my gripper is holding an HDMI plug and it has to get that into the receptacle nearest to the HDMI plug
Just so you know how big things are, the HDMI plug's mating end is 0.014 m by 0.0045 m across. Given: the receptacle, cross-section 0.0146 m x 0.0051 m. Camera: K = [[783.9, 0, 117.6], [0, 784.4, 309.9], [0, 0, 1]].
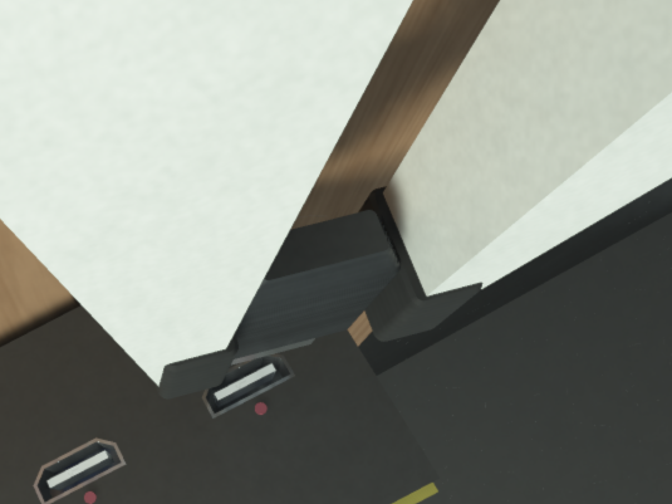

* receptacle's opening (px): (245, 381)
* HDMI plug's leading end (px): (262, 342)
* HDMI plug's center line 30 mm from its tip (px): (305, 268)
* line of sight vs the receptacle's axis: 11°
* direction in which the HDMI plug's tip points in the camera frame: [0.00, 0.33, 0.94]
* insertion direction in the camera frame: [0.12, 0.28, 0.95]
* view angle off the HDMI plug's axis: 20°
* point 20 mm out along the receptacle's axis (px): (249, 355)
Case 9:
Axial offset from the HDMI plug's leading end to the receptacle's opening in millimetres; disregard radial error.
Hard to tell from nearly end-on: about 11 to 25 mm. A look from the side would help.
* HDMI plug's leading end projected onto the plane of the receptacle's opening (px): (258, 362)
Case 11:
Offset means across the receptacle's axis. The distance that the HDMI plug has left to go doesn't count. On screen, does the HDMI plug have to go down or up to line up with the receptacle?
Down
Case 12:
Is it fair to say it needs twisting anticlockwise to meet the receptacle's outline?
Yes
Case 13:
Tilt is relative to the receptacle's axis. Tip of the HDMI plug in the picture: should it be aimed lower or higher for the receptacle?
higher
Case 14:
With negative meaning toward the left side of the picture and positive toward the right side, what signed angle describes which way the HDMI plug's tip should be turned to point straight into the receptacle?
+7°
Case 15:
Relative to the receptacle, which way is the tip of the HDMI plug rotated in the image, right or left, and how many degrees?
Left, 7 degrees
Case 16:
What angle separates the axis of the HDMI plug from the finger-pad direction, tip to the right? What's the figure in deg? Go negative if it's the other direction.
0
